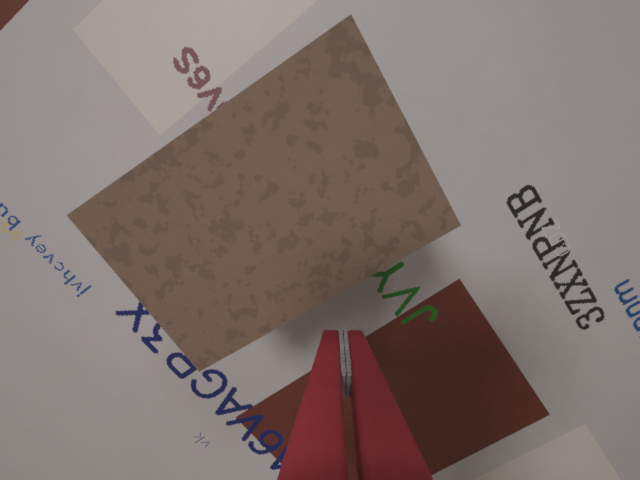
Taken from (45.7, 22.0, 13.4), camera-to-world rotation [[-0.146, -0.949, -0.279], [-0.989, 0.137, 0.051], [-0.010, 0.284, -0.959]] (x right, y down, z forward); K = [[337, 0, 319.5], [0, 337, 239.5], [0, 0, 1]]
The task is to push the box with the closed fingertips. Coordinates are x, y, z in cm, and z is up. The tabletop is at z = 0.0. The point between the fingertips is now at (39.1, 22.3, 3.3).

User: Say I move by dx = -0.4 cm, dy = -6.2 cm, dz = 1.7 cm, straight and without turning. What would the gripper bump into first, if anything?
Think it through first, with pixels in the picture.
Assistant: Path of the gripper's tip: (342, 339) to (562, 358)
Height above the table: 3.3 cm to 5.0 cm
Nothing is in the way.
Answer: Nothing

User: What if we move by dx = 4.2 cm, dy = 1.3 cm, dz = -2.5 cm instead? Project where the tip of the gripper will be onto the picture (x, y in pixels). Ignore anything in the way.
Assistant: (290, 211)

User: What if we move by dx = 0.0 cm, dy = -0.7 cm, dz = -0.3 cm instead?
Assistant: (360, 331)

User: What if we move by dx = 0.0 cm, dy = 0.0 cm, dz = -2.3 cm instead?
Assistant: (339, 307)

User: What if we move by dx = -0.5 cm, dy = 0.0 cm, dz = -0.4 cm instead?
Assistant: (343, 345)

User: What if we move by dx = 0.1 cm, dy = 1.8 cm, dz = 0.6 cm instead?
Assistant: (287, 355)

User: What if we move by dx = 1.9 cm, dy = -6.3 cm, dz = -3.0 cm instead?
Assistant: (487, 235)

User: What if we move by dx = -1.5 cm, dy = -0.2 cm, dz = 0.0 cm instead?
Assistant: (354, 374)
